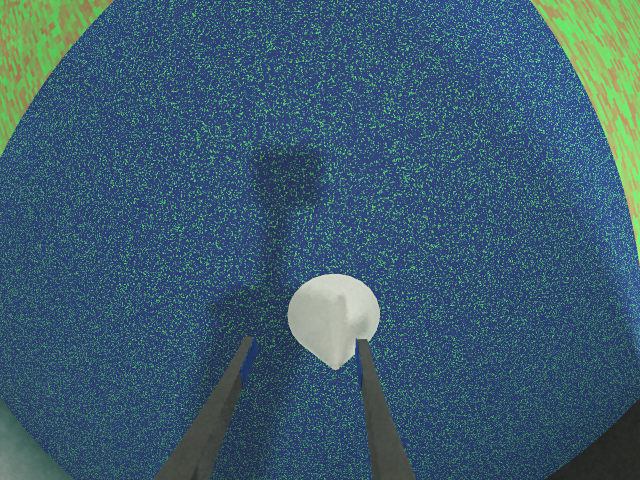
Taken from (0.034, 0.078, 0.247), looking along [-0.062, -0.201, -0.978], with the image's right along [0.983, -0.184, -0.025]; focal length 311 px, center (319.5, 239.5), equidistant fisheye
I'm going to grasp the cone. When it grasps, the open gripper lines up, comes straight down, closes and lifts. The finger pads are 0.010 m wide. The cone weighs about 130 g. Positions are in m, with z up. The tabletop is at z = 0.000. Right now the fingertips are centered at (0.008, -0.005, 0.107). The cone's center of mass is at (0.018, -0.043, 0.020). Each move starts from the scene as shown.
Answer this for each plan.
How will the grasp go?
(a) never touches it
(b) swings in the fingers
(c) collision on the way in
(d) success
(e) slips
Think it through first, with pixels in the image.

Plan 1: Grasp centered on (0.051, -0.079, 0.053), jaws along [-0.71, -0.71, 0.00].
Open fingertips: (363, 400) and (405, 356)
Their height above the table: 0.053 m
Way in: clear.
Between the pads: nothing. They close 0.030 m to the side of it.
Answer: a

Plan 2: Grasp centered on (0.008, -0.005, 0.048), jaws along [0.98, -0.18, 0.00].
Open fingertips: (274, 300) and (348, 301)
Their height above the table: 0.048 m
Way in: clear.
Between the pads: nothing. They close 0.015 m to the side of it.
Answer: a
